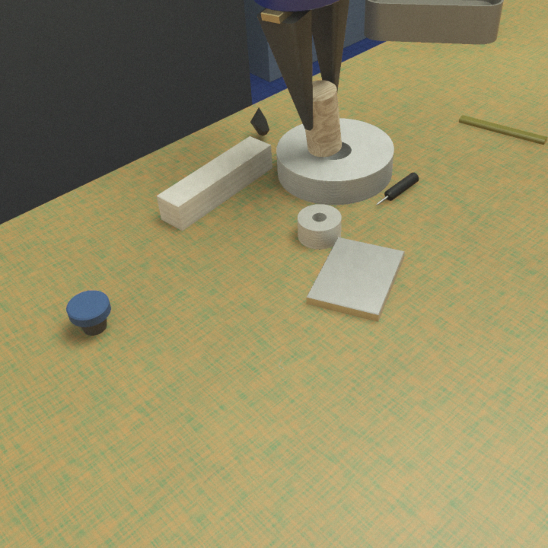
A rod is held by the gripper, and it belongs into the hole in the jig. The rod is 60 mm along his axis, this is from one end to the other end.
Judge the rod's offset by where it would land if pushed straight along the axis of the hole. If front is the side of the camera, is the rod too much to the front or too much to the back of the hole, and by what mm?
Too much to the front, 4 mm.

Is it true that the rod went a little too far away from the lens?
No

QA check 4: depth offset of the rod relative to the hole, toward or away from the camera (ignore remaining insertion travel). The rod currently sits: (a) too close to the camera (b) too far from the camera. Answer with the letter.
a

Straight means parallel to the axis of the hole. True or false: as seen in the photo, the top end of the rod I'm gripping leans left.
True

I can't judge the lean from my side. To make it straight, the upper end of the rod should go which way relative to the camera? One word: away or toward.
away

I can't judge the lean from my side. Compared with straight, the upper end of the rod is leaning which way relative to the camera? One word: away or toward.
toward

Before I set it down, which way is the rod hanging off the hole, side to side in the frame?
Left
